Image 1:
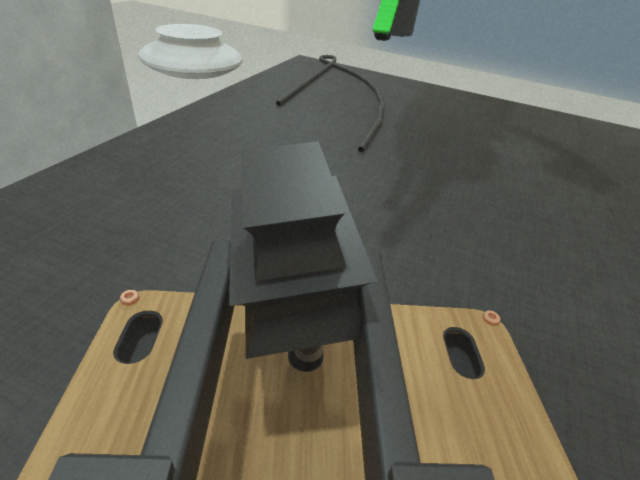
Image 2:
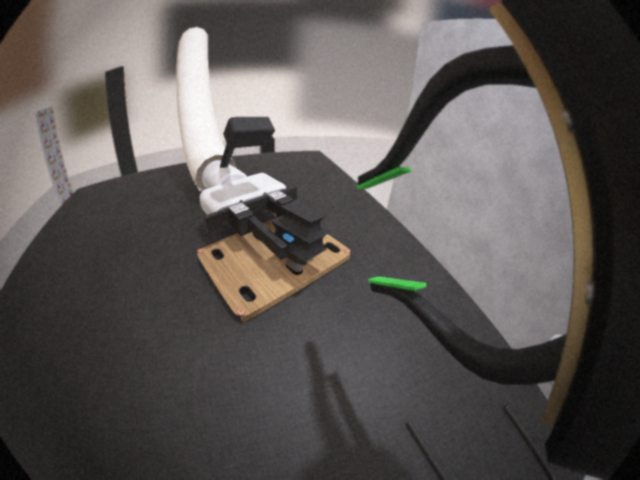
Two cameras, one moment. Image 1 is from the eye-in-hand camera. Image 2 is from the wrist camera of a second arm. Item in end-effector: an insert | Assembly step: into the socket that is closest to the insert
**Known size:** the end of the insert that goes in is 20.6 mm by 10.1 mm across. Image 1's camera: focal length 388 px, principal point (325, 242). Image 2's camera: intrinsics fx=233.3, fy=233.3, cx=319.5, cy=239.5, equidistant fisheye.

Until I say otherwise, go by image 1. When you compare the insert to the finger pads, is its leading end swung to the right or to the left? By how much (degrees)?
9 degrees right

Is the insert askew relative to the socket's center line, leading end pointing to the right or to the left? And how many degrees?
9 degrees right

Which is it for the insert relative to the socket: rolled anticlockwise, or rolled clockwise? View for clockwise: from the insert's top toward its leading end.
Anticlockwise

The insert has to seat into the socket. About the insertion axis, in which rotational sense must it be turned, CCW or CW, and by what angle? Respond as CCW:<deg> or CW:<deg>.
CW:9

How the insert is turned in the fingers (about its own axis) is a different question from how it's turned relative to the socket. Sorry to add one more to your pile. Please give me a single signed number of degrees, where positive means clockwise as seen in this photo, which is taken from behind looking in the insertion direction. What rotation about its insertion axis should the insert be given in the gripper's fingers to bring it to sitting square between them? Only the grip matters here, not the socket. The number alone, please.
9

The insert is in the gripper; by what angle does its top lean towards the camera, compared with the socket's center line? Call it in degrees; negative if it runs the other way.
1
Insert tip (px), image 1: (307, 338)
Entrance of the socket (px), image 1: (306, 343)
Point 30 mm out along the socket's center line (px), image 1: (312, 285)
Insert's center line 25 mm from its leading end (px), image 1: (300, 290)
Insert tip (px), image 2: (294, 266)
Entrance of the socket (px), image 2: (294, 268)
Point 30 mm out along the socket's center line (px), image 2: (294, 246)
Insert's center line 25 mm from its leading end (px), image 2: (297, 247)
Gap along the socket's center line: 3.0 mm
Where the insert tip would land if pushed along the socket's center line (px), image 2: (294, 268)
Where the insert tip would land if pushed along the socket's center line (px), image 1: (306, 343)
